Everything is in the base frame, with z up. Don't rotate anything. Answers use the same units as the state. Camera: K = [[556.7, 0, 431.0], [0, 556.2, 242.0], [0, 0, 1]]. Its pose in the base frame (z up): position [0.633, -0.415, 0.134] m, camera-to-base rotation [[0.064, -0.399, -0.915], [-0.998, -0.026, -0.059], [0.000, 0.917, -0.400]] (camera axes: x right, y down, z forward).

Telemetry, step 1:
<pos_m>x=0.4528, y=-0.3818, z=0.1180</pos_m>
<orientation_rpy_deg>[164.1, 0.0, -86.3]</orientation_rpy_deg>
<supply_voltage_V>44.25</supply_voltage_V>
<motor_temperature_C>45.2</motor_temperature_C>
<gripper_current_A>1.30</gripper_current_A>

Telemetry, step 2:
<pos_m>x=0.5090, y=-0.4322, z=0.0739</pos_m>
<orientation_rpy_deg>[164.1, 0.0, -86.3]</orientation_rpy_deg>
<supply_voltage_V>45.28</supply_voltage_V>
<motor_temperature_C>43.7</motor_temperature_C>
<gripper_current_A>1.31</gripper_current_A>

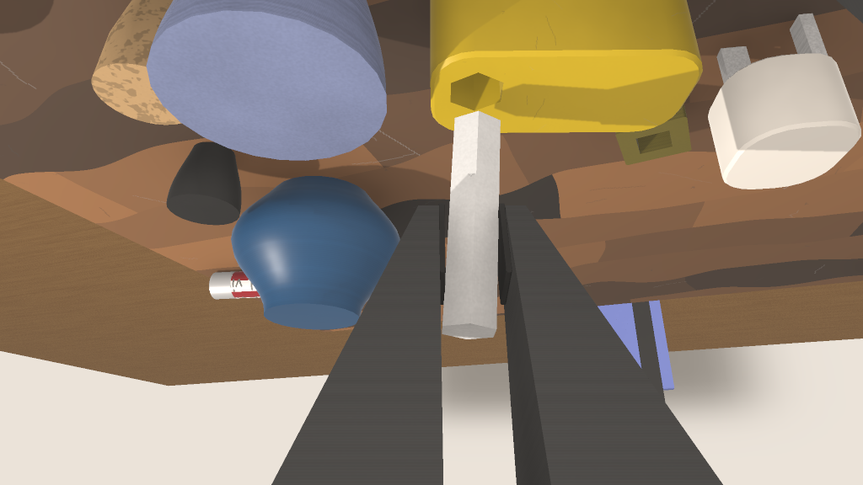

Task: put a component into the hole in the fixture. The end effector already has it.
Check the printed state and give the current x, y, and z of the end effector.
x=0.5090, y=-0.4322, z=0.0739
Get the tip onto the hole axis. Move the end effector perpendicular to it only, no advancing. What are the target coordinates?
x=0.5111, y=-0.4321, z=0.0739
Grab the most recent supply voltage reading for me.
45.28 V
